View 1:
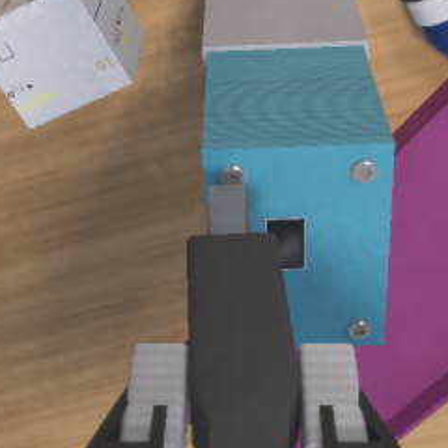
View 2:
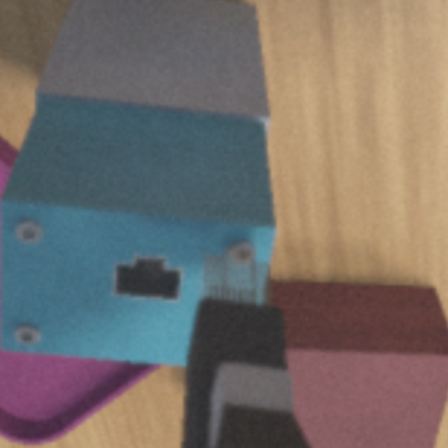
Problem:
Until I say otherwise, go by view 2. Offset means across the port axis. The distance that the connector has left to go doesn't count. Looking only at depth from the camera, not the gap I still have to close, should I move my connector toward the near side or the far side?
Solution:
Toward the far side.
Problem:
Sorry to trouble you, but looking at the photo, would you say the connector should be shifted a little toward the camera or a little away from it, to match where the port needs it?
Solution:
away
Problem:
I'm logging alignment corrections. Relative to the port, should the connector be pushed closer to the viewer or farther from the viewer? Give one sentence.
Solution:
It should be pushed farther from the viewer.
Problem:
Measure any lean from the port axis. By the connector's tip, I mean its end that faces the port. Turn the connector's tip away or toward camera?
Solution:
away
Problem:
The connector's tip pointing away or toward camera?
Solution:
toward
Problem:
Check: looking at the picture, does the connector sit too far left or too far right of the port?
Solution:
Too far right
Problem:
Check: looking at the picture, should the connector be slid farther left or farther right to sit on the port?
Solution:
Farther left
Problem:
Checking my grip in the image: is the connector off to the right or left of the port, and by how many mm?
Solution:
Right, 15.8 mm
